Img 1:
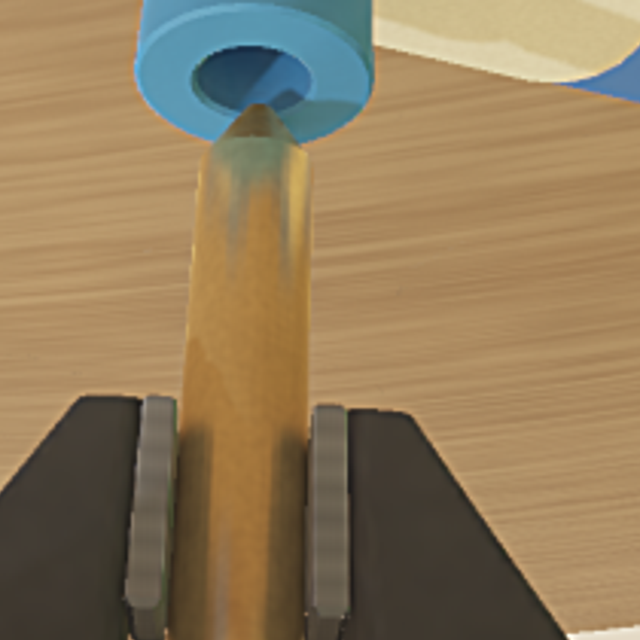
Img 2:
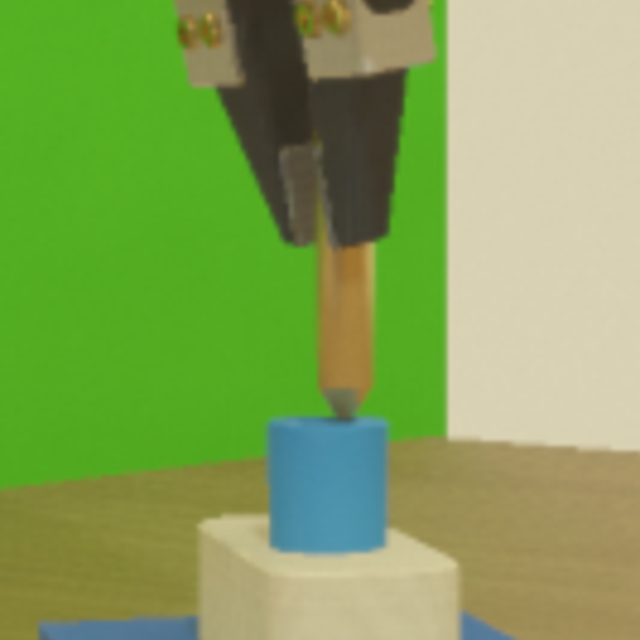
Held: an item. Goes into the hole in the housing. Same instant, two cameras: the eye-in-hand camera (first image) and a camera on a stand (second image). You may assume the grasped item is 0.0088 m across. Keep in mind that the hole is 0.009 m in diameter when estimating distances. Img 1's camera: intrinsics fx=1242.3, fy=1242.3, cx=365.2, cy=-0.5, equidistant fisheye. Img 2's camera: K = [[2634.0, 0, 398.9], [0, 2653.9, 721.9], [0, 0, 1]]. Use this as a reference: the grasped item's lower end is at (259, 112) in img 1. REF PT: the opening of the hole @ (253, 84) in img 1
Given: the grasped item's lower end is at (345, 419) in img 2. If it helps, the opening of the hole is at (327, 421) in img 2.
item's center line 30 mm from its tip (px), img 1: (241, 474)
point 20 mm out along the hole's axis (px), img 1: (240, 319)
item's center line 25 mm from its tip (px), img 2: (343, 256)
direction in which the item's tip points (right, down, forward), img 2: [0.00, 0.98, 0.20]
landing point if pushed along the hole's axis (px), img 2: (345, 420)
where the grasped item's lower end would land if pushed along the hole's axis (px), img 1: (259, 111)
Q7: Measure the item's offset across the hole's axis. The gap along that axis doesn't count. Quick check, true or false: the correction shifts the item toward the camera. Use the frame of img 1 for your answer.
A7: True
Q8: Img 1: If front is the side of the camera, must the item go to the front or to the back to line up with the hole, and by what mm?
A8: To the front, 3.5 mm.
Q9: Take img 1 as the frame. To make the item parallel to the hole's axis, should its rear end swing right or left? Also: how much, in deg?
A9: 0 deg
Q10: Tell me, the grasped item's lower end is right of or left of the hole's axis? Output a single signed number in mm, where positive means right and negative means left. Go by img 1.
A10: 0.6
